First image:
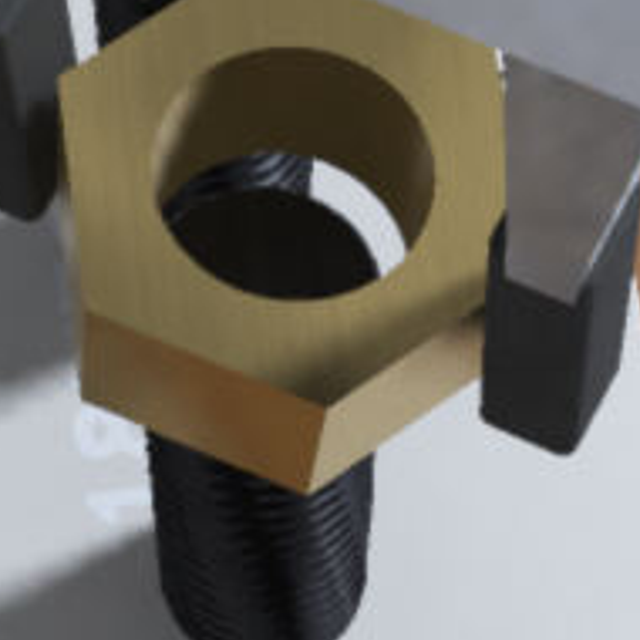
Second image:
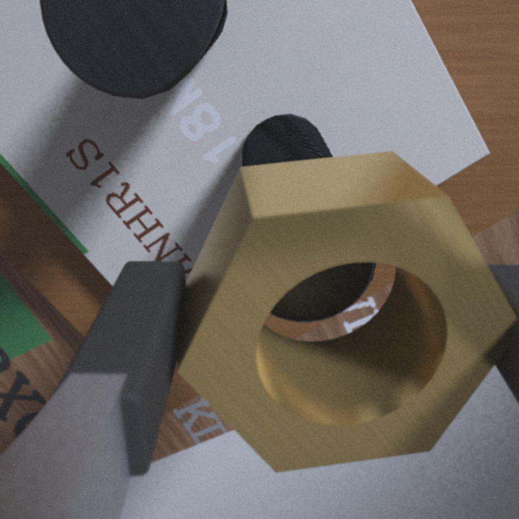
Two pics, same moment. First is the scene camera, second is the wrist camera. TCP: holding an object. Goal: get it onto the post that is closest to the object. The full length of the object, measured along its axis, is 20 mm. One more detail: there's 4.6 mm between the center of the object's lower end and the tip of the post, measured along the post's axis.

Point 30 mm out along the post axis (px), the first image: x=256, y=128
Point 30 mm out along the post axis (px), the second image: x=331, y=375
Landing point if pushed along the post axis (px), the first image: x=275, y=295
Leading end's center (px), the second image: x=320, y=276
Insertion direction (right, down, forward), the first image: [0.05, 0.41, 0.91]
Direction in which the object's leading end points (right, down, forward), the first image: [-0.03, 0.37, 0.93]
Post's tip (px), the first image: x=258, y=290
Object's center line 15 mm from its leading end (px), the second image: x=342, y=326
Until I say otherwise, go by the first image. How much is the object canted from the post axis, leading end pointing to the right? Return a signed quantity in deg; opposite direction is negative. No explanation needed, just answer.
-4
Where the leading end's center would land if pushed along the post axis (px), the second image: x=317, y=263
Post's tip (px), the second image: x=307, y=265
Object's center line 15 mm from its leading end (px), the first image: x=288, y=199
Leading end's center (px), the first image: x=275, y=272
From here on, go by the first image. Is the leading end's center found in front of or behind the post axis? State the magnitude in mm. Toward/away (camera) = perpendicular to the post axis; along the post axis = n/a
1 mm in front
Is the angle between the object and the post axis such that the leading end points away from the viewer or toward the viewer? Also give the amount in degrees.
3° away
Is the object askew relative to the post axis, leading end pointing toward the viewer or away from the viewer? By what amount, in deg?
3° away
